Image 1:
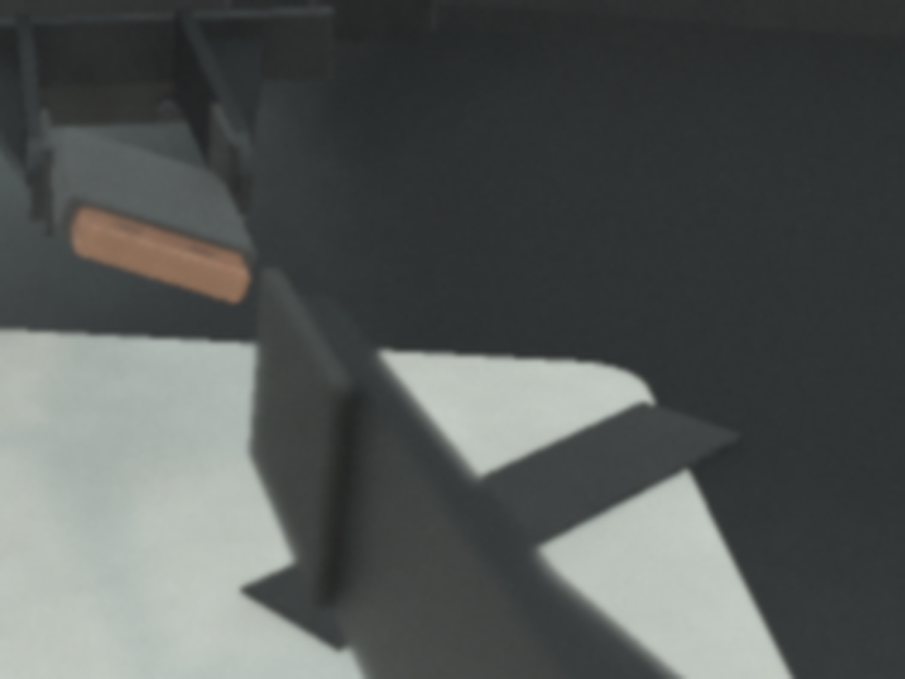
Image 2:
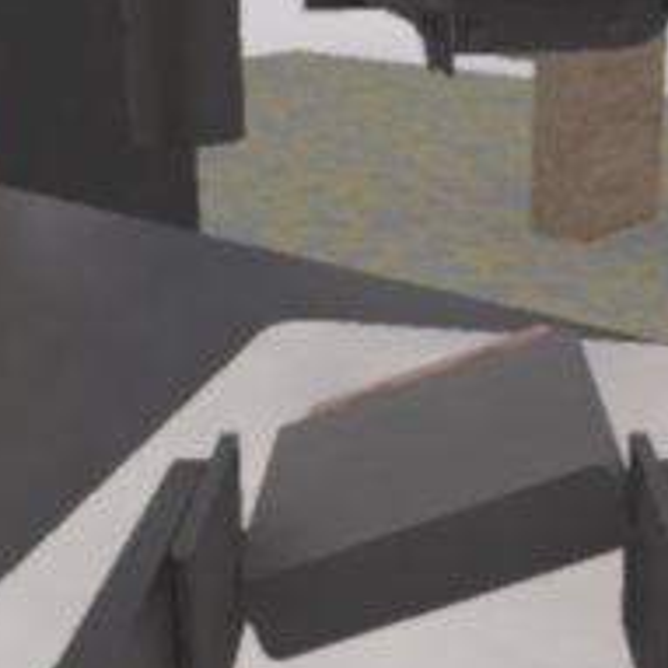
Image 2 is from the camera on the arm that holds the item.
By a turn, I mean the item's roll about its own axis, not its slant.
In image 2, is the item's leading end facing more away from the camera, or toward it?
away
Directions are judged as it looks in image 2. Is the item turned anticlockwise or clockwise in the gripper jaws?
anticlockwise
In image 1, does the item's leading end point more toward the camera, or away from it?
toward
